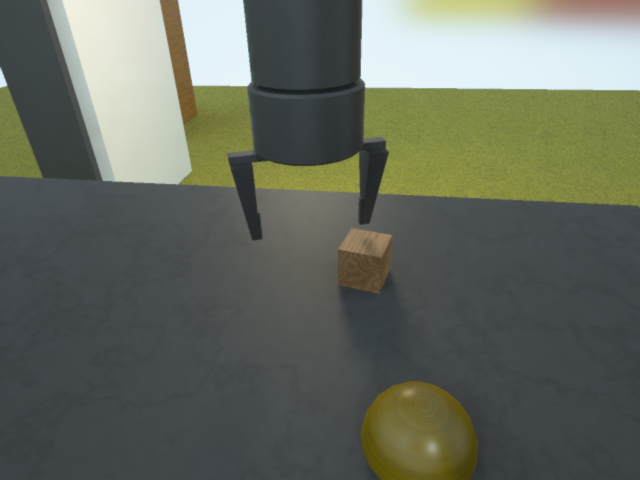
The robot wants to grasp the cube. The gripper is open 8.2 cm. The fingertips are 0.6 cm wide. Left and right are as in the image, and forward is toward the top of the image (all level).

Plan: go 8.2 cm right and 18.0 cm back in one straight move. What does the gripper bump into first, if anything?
Nothing
